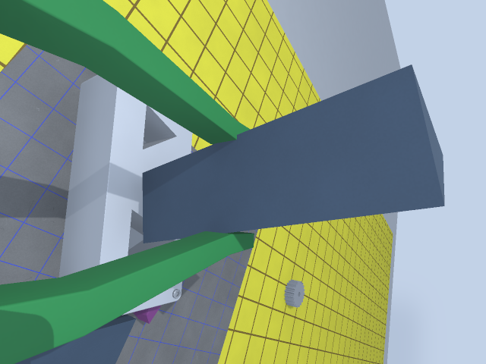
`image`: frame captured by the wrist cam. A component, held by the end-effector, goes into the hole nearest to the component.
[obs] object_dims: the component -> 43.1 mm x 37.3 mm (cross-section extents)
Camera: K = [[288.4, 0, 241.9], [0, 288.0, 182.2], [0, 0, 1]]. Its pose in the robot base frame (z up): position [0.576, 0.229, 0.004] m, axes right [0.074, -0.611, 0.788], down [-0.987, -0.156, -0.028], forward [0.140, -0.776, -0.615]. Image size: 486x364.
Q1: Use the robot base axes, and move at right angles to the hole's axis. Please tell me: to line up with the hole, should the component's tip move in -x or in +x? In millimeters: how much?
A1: 23.6 mm -x
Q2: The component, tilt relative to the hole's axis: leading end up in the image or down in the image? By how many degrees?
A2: 9 degrees down
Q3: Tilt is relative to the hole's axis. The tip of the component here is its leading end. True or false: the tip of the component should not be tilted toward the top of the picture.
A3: False
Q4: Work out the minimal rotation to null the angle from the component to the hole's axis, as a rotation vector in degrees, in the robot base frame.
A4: [3, -10, 0]
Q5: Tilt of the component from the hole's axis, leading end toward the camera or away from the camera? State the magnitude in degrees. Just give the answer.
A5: 3 degrees away
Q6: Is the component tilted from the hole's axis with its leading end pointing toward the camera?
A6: No
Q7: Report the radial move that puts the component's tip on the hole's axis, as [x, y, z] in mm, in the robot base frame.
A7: [-23.6, 0.8, 0.0]
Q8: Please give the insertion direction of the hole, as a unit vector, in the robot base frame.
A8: [0.00, 0.00, -1.00]
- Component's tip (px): (160, 208)
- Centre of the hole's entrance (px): (146, 244)
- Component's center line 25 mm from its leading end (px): (185, 201)
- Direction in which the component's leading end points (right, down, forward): [-0.76, 0.20, 0.62]
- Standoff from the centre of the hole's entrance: 8.9 mm
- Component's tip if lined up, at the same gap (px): (155, 245)
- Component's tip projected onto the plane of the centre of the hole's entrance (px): (152, 207)
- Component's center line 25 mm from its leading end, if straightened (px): (186, 209)
